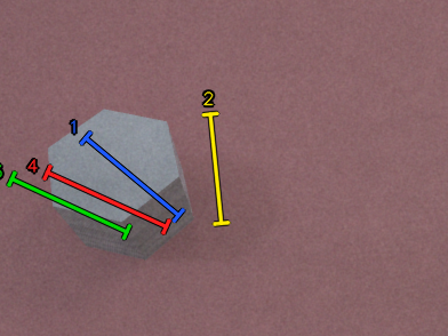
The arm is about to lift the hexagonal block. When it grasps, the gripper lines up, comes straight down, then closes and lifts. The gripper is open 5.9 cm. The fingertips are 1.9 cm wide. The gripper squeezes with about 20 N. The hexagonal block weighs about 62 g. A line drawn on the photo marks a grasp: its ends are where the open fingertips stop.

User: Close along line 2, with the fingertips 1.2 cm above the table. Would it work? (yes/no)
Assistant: no
